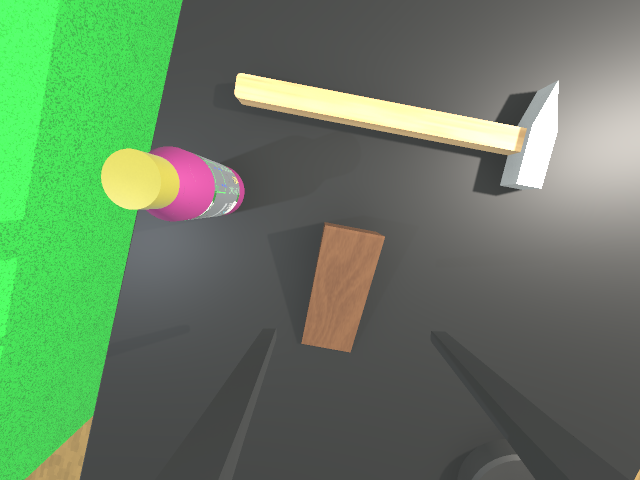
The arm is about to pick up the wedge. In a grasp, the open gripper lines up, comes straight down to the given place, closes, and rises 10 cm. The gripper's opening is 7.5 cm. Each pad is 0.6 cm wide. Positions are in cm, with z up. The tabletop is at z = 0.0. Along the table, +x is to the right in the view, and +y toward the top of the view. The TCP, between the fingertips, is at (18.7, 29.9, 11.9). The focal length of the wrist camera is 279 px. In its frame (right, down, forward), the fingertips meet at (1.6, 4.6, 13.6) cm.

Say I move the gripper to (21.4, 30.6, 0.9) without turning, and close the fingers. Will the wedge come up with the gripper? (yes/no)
no

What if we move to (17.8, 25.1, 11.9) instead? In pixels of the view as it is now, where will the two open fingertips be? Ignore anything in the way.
(262, 422) and (409, 425)

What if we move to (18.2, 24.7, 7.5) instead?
(281, 377) and (393, 379)

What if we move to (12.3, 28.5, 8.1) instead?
(184, 326) and (304, 327)

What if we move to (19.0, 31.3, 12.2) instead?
(281, 308) and (442, 310)

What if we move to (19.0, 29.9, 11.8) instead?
(283, 331) and (436, 334)

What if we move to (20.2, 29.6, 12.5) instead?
(308, 345) and (469, 348)

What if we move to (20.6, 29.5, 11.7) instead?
(315, 338) and (467, 341)

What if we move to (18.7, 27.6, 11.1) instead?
(279, 367) and (422, 370)
